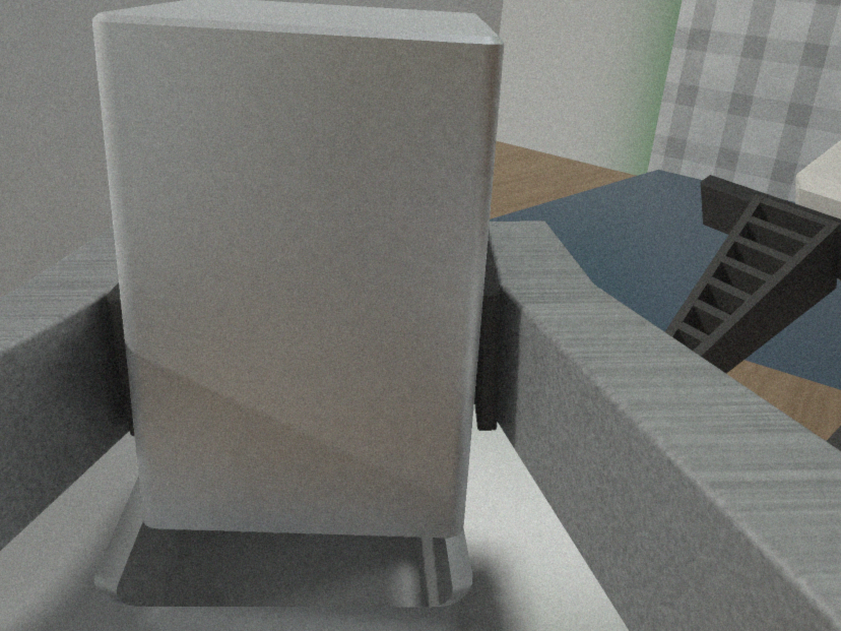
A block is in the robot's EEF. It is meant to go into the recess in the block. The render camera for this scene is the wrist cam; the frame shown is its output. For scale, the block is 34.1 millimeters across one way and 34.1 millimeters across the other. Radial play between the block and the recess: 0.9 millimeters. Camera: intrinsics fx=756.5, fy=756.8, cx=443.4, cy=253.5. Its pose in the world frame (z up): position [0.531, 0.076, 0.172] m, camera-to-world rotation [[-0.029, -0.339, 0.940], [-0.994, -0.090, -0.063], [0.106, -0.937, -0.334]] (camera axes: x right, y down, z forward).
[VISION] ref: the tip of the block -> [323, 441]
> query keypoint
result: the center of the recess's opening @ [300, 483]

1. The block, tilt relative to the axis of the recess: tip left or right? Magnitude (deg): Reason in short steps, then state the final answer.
Tip at [323, 441]
50 mm back along its center line: [324, 31]
If it were straight, that would be at [348, 32]
The difference has a component of 24.5 px left
At about 9.77 px/mm, that's 24.5 / 9.77 = 2.5 mm
Its rear end leans asin(2.5 / 50) = 3° that way, so its tip points right
Answer: 3 deg right

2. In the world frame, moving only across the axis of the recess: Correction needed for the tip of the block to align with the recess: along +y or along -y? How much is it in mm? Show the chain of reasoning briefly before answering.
Move right ≈ -2.5 mm, along [0.10, -1.00, 0.00]
Move to the far side ≈ -1.1 mm, along [1.00, 0.10, 0.00]
y: -2.5 × -1.0 + -1.1 × 0.1 = 2.4 mm
Answer: 2.4 mm +y

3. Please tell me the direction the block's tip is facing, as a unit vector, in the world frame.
[0.02, -0.05, -1.00]

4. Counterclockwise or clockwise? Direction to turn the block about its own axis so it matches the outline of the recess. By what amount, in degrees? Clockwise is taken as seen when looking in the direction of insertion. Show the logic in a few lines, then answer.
Across its tip, its midline runs from [191, 437] to [453, 446]
Matched to the recess, that would run from [188, 443] to [452, 440]
So it's rolled about 5° clockwise
Answer: 5 deg counterclockwise

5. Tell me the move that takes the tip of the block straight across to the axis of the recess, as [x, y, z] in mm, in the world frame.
[-1.4, 2.4, 0.0]

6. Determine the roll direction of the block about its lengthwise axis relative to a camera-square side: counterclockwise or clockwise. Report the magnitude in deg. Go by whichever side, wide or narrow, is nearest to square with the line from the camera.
7 deg clockwise

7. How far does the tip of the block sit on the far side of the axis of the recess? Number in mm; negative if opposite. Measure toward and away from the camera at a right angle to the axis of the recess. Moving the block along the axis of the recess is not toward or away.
1.1

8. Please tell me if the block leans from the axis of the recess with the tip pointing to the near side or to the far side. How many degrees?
1 deg to the far side

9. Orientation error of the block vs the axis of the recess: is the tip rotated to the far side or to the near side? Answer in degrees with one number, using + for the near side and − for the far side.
-1

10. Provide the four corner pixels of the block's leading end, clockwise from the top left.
[223, 371], [449, 380], [458, 538], [145, 528]

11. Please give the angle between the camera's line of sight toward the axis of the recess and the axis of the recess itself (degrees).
53

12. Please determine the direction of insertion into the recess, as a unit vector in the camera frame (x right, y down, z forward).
[-0.11, 0.94, 0.33]

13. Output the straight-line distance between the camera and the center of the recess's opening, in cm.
10.2 cm

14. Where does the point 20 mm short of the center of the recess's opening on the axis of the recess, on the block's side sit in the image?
[308, 342]

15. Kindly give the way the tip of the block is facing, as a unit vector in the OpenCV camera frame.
[-0.06, 0.93, 0.35]

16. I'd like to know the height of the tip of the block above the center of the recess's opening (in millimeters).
5.5

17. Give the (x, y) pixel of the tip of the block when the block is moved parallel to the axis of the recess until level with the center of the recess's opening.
[321, 478]
